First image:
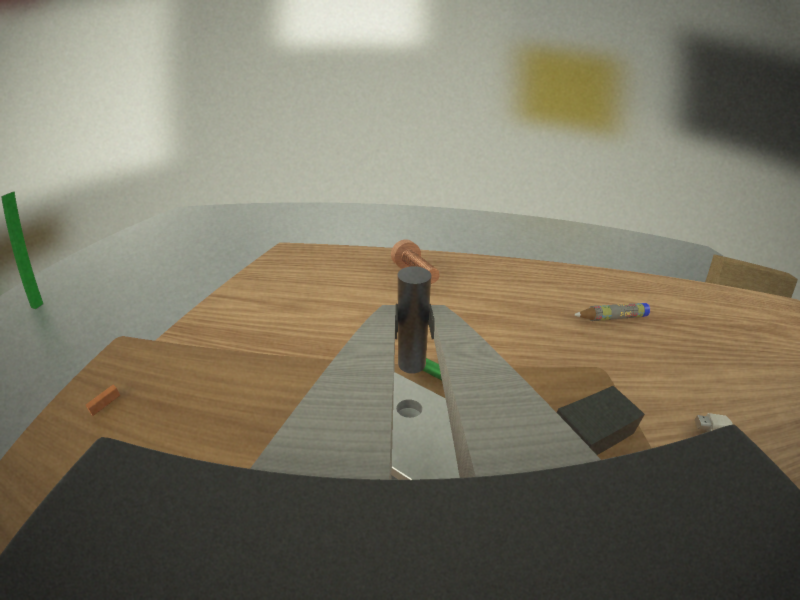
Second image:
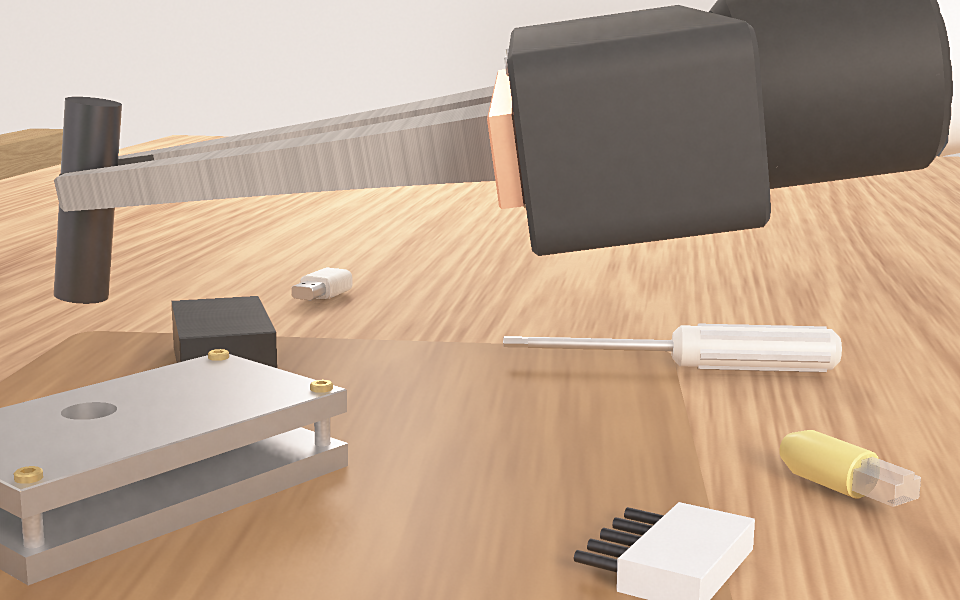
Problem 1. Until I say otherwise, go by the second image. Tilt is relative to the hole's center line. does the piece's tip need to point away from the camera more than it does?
no
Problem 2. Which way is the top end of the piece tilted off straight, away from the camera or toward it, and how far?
Toward the camera, 4 degrees
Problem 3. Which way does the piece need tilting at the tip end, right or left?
Right
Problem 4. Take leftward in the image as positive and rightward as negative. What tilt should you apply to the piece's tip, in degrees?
-7°
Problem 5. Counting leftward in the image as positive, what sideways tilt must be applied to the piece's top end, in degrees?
7°
